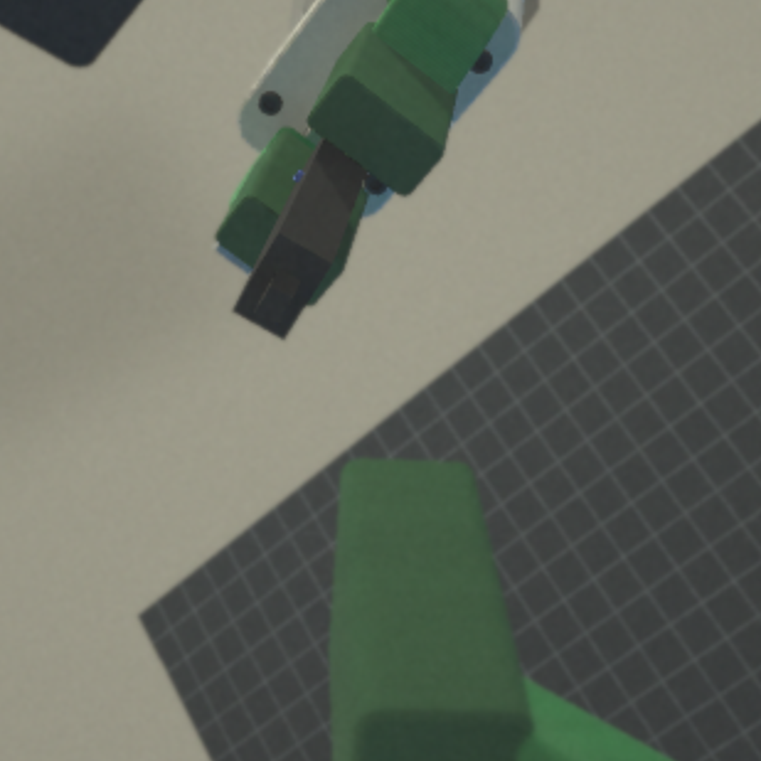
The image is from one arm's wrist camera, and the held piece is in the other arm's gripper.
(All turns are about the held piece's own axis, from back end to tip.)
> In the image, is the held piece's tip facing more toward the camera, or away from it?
toward

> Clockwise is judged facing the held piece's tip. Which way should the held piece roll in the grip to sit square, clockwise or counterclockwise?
clockwise

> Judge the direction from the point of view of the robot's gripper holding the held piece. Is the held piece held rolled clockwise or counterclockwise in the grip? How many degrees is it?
clockwise, 8°
